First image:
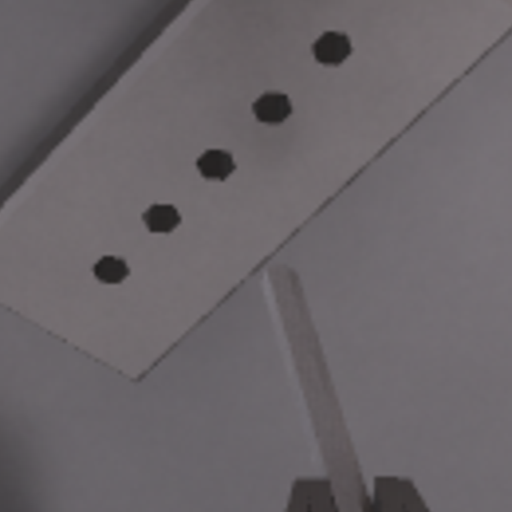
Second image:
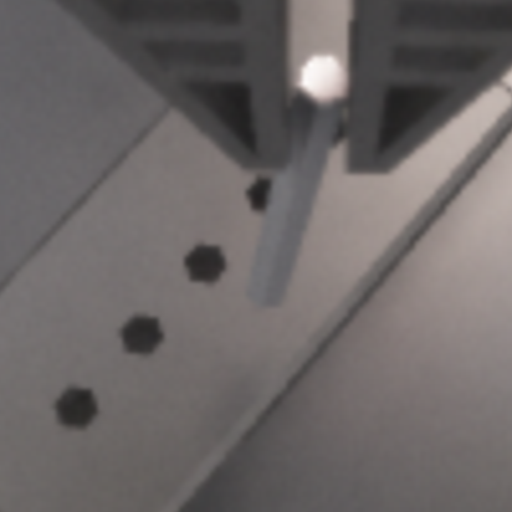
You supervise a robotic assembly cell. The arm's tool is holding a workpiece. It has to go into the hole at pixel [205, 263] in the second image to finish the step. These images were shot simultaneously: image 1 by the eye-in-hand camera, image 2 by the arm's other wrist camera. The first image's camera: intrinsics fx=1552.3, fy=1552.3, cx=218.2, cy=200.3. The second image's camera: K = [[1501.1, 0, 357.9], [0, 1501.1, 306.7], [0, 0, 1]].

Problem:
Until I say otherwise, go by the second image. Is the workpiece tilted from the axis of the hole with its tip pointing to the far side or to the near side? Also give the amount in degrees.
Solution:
near side, 2°
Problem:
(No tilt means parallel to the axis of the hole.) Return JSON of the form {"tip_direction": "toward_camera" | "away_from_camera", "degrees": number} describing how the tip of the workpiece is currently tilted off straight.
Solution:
{"tip_direction": "toward_camera", "degrees": 2}
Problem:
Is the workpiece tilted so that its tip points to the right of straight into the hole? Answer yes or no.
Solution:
no
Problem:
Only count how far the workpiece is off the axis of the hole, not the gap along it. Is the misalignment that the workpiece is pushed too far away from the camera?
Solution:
No
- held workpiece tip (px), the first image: (278, 277)
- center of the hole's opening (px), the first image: (215, 164)
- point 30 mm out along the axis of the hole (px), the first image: (223, 342)
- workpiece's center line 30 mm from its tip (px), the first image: (336, 465)
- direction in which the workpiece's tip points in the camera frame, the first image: [-0.15, -0.55, 0.82]
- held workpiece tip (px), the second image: (266, 290)
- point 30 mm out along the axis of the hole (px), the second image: (182, 150)
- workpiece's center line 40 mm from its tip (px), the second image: (322, 90)
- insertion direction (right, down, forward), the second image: [-0.03, 0.29, 0.96]
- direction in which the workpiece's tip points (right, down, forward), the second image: [-0.15, 0.33, 0.93]
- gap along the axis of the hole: 12 mm
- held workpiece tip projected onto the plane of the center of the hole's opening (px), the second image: (269, 326)
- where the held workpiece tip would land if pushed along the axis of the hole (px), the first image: (272, 210)
